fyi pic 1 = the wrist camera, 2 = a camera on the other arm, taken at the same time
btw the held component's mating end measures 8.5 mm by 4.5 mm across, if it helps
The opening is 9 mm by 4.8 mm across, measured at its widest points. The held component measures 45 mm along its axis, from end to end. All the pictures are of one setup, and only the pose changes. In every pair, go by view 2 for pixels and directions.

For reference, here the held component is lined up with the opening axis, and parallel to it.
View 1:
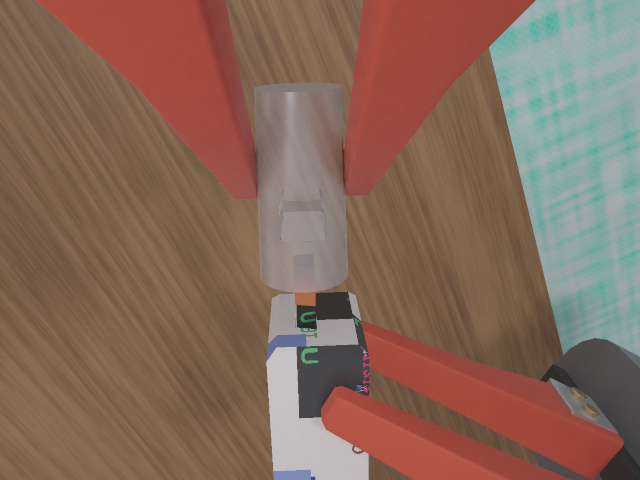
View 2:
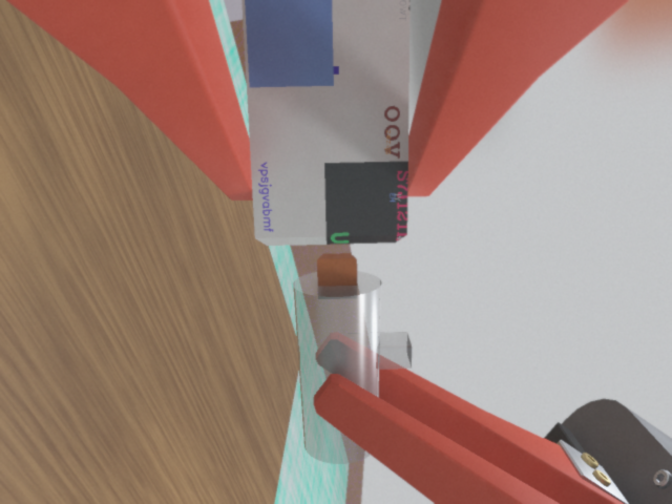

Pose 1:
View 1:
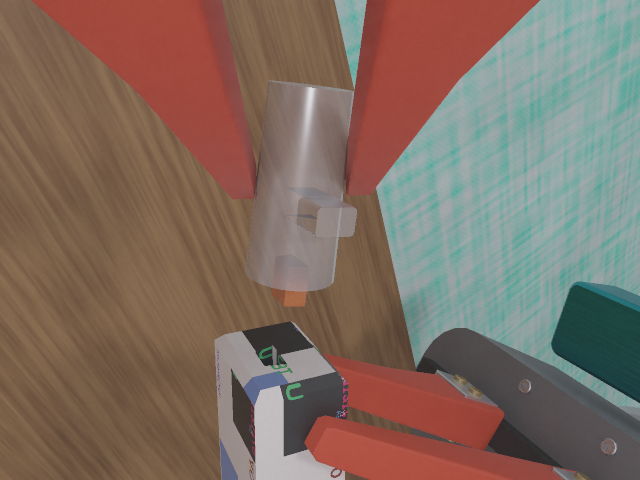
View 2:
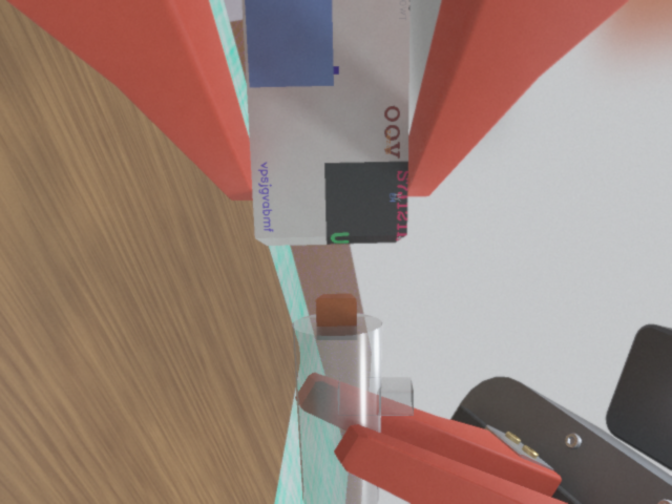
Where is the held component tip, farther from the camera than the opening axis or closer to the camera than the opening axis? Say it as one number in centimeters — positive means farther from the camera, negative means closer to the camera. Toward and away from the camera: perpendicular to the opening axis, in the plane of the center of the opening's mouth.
-0.4
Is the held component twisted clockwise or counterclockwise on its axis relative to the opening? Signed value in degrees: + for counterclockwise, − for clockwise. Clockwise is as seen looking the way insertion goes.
3.6
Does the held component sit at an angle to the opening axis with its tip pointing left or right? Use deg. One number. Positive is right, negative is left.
-0.1
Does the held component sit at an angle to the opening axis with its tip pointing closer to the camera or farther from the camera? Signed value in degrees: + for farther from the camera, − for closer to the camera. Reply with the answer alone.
6.7

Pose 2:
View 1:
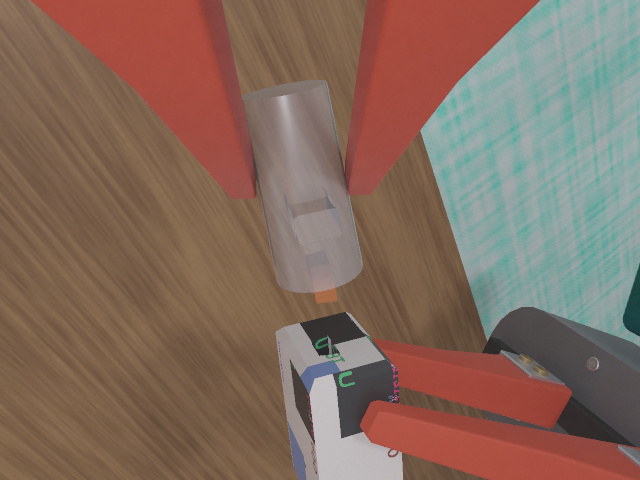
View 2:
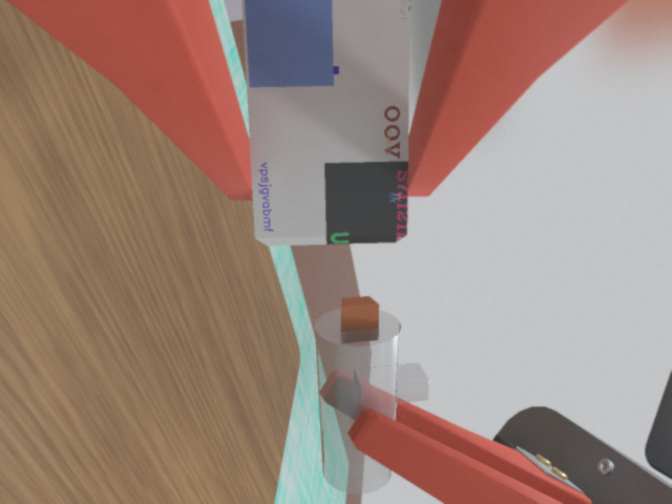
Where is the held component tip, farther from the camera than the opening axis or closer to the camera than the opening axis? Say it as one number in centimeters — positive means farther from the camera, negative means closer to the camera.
0.0
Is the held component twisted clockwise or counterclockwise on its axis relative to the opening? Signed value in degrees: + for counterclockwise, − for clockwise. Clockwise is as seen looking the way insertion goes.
-9.3
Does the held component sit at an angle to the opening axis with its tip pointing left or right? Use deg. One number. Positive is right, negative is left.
0.7
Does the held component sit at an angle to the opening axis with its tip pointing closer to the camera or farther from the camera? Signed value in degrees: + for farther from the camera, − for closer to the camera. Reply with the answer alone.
-5.1

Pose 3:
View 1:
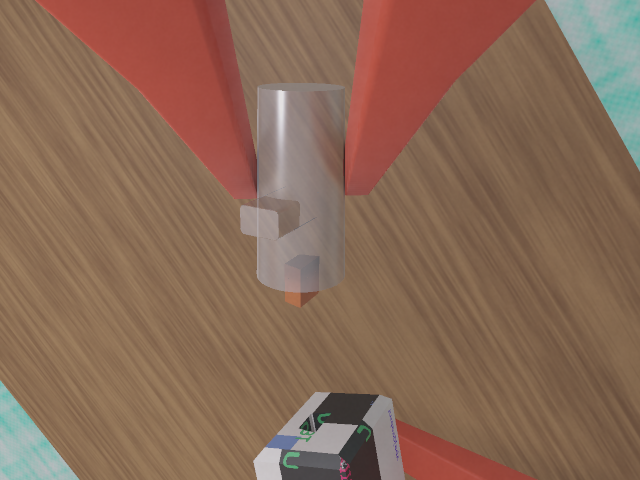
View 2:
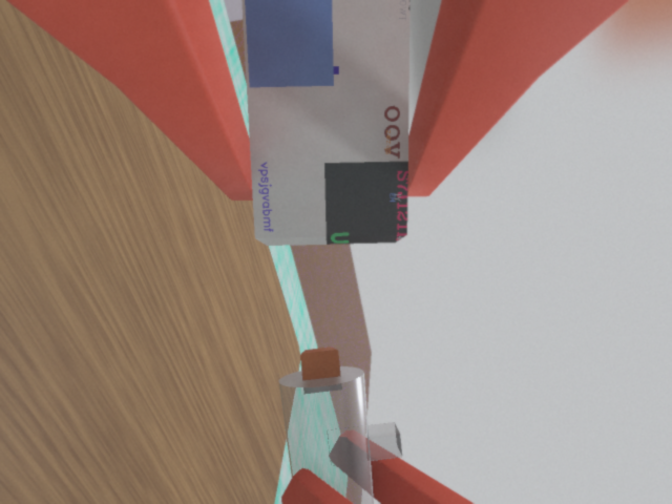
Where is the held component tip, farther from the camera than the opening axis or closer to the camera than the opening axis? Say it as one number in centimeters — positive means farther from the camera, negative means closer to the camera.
0.0
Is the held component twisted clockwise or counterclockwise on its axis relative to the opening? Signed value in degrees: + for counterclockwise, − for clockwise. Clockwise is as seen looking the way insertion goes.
-3.4
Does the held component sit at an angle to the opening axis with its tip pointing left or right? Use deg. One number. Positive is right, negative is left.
-4.5
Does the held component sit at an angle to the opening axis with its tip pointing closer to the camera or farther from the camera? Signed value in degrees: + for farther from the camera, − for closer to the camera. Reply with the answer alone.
13.9

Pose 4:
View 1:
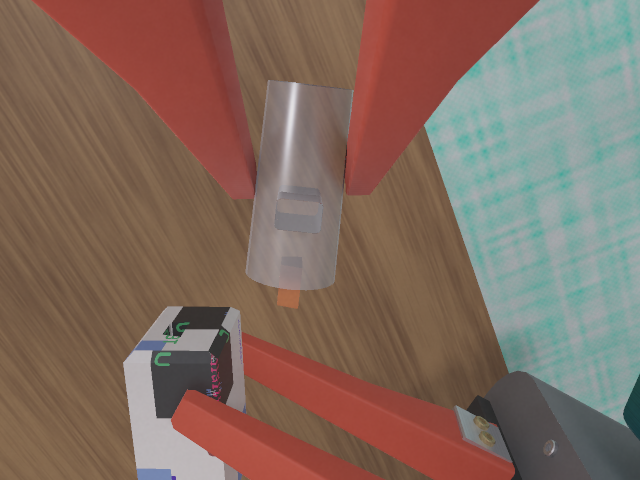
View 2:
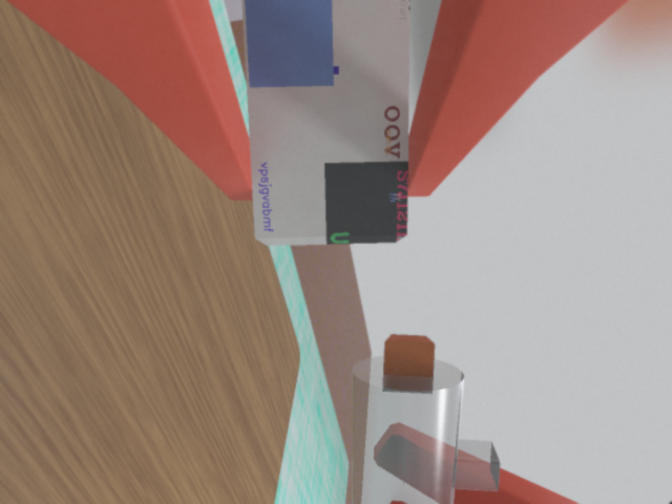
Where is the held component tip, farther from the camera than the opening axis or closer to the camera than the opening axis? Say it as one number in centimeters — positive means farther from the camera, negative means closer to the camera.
-2.8
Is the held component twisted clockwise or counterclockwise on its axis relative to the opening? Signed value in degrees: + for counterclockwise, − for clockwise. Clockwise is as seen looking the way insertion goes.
5.1
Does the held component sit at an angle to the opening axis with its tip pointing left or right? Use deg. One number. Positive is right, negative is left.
2.3
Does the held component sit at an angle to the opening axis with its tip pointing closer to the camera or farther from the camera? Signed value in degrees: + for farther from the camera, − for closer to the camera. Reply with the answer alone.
7.7

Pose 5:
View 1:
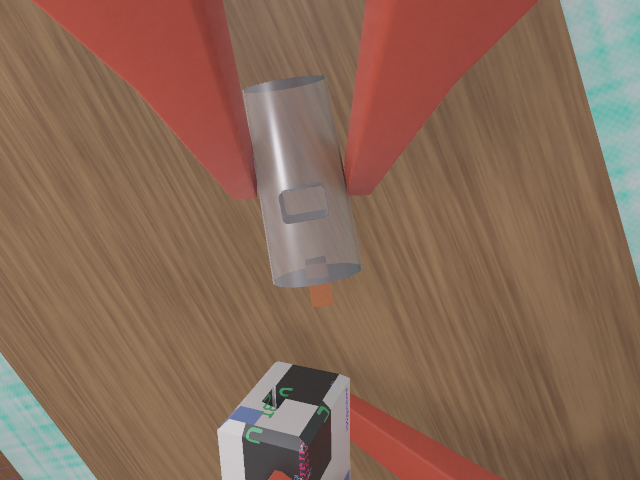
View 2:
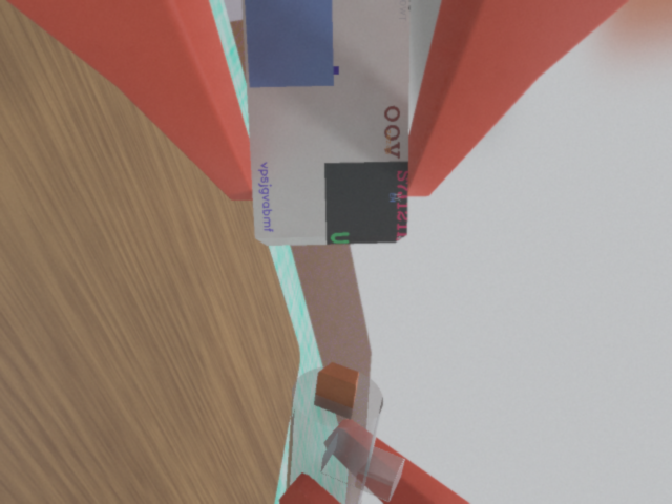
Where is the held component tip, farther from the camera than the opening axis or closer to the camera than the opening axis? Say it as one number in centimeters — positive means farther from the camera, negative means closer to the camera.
-1.2
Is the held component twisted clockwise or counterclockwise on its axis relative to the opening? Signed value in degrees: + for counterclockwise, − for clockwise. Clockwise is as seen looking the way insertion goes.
24.1
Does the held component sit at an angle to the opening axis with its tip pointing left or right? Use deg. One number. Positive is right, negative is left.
7.5
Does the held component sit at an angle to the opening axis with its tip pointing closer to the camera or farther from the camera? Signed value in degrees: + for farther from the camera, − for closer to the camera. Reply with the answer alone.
-12.3
